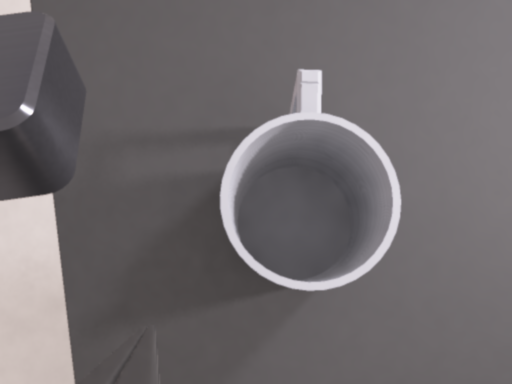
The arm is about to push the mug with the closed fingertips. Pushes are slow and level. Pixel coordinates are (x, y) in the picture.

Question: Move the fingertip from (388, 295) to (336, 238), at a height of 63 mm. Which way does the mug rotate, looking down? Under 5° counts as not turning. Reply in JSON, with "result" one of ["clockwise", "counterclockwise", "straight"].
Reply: {"result": "straight"}
